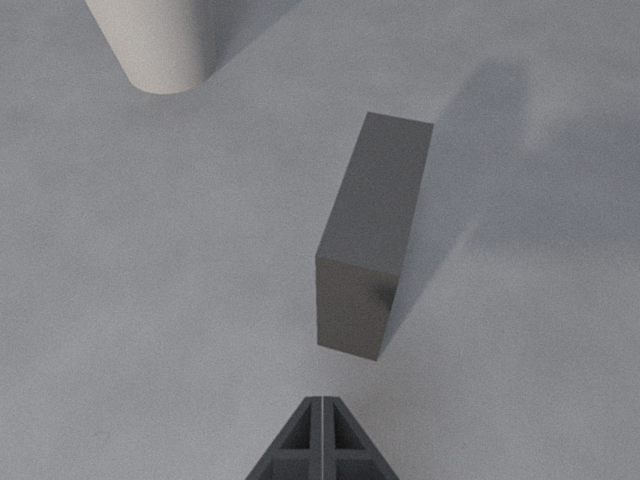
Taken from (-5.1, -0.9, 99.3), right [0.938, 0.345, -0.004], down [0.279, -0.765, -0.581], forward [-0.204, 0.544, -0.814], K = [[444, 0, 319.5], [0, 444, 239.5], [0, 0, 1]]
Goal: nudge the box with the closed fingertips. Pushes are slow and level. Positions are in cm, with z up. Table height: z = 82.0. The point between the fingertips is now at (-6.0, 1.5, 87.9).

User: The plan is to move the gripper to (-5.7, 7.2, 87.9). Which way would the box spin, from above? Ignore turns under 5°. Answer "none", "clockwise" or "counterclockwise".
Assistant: counterclockwise

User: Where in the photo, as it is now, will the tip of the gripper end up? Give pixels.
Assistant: (395, 247)

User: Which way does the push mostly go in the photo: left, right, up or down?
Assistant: up

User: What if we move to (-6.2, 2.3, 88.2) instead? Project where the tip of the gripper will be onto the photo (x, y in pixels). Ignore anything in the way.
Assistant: (325, 390)

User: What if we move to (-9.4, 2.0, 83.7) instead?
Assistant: (232, 404)
